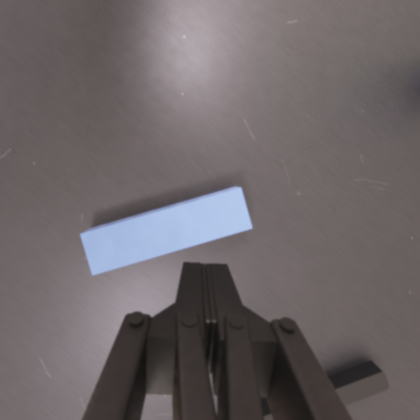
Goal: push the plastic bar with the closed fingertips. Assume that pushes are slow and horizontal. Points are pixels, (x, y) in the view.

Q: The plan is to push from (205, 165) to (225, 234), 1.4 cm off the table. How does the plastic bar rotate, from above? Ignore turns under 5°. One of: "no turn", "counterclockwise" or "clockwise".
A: clockwise
